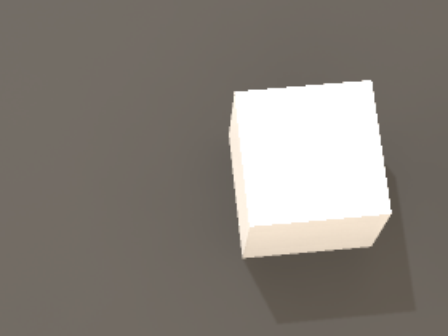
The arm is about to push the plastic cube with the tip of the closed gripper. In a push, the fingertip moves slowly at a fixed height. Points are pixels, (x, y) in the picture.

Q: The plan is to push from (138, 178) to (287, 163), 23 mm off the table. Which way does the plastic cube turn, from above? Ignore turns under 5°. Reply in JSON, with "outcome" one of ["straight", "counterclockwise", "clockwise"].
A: {"outcome": "straight"}
